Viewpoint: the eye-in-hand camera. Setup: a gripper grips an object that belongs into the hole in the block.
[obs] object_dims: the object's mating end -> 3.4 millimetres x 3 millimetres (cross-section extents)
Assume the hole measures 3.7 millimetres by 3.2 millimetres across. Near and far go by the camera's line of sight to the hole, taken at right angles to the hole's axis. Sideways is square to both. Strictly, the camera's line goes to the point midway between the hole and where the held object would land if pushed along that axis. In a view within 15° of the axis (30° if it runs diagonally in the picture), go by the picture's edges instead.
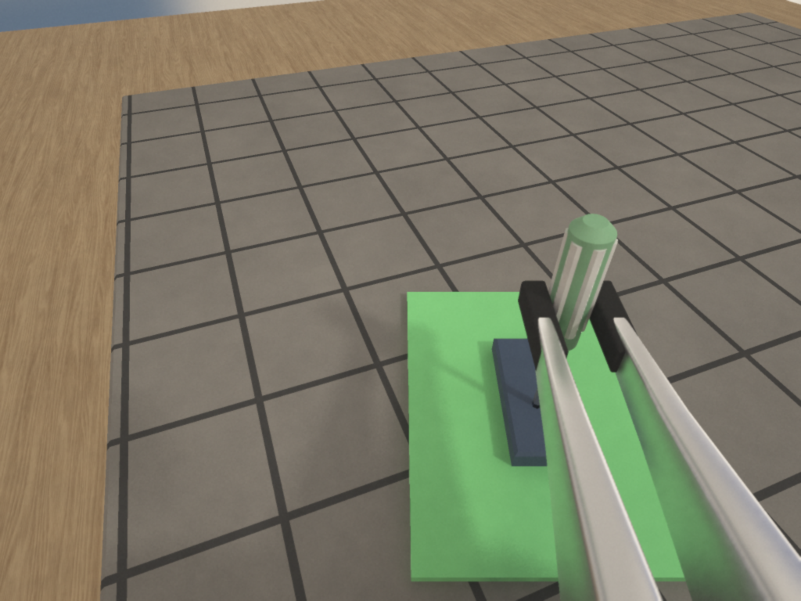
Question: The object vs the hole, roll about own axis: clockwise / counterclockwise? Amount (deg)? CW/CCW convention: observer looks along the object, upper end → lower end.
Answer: Hard to tell from this view: probably between 24° clockwise and 10° counterclockwise. I'd look again from closer, or from another side.
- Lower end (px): [537, 402]
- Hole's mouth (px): [536, 404]
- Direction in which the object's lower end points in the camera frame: [0.00, 0.72, 0.70]
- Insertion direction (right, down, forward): [0.00, 0.72, 0.70]
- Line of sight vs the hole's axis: 37°
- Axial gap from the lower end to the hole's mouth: 1.6 mm
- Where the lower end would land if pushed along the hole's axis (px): [536, 404]
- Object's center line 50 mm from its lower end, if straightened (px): [566, 313]
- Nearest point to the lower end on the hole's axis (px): [537, 402]
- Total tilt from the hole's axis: 0°
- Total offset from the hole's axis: 0.1 mm
